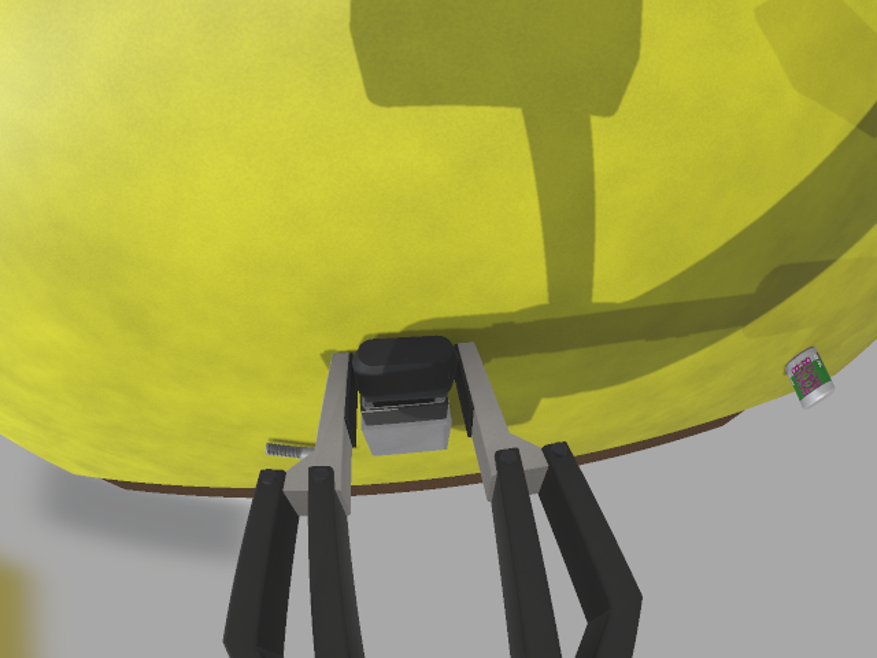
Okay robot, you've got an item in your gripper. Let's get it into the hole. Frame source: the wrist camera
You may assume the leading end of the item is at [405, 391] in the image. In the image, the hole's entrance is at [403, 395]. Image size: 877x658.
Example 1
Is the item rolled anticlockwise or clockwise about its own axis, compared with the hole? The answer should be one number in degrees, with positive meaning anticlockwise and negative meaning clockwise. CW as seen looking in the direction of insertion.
0
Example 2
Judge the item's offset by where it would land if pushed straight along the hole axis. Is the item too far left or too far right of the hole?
right
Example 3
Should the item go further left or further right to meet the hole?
left
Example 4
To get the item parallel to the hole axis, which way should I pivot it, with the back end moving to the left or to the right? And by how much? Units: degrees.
3 degrees left
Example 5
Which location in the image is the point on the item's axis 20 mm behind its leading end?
[405, 367]
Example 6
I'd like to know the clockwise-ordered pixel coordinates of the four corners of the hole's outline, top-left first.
[363, 390], [442, 383], [444, 401], [363, 408]
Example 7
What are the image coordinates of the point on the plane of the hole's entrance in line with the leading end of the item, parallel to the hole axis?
[405, 396]
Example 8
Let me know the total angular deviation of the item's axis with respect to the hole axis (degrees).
3
